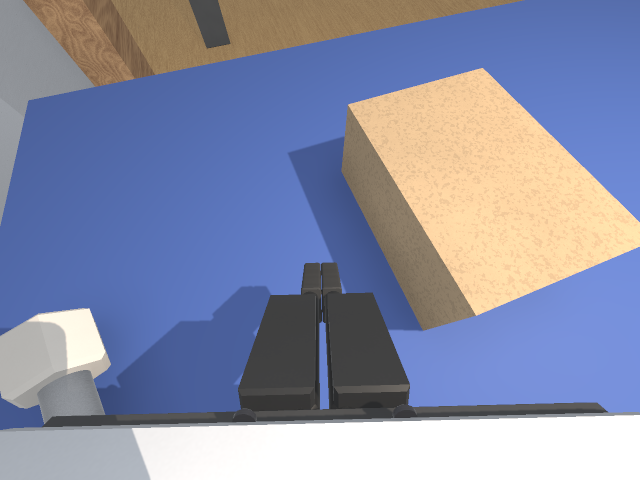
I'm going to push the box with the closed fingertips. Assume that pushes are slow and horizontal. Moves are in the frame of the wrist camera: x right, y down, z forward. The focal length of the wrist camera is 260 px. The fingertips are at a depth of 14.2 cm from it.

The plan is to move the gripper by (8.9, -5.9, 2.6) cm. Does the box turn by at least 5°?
No.

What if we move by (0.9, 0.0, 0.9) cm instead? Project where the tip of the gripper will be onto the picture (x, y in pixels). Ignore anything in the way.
(336, 275)

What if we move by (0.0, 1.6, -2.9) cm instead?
(321, 323)

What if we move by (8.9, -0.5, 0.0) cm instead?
(483, 268)

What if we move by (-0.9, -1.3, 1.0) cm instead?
(305, 252)
